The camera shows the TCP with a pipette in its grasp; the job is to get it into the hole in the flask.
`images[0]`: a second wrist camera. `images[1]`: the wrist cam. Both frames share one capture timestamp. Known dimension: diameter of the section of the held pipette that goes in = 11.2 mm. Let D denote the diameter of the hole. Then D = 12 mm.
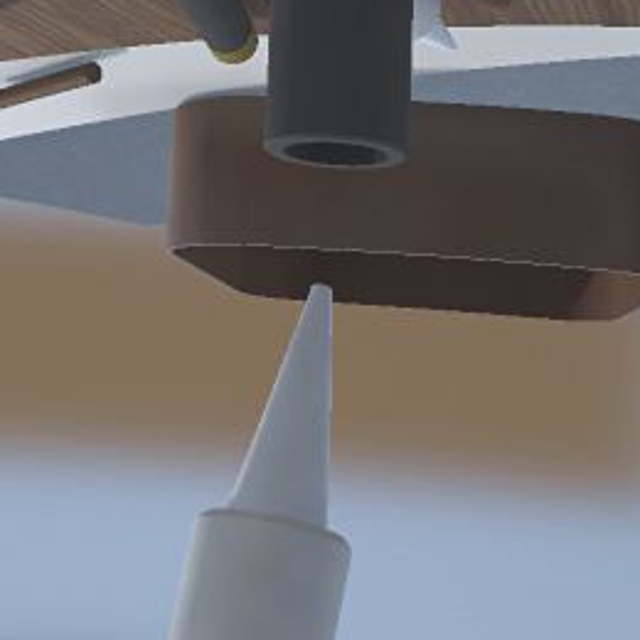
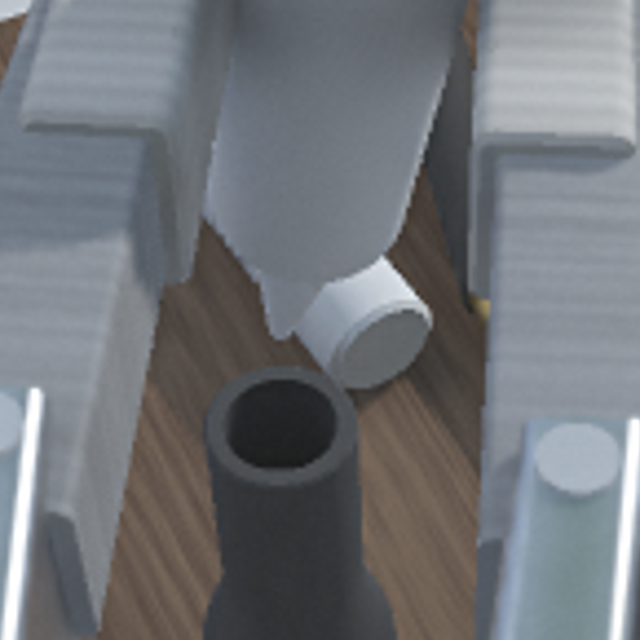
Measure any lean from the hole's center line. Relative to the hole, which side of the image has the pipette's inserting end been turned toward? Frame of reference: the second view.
Left
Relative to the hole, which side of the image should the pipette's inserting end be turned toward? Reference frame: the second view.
Right
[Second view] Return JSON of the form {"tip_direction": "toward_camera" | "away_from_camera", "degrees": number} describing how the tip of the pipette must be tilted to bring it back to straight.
{"tip_direction": "toward_camera", "degrees": 15}
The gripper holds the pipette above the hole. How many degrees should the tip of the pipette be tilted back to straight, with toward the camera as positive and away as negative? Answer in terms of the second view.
+15°
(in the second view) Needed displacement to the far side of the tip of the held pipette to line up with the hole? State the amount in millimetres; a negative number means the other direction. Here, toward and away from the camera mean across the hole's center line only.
-0.4
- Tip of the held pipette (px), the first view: [322, 288]
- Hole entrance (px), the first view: [336, 154]
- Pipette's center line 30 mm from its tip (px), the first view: [270, 552]
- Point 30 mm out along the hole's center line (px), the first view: [320, 421]
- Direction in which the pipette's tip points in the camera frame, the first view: [0.22, -0.97, 0.11]
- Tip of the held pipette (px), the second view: [280, 329]
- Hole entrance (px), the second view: [280, 424]
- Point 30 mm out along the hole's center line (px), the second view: [264, 234]
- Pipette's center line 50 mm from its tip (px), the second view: [335, 65]
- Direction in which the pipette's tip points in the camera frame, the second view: [-0.13, 0.55, 0.82]
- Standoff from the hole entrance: 15.2 mm
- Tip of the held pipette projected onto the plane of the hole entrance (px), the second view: [287, 420]
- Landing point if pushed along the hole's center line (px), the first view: [329, 154]
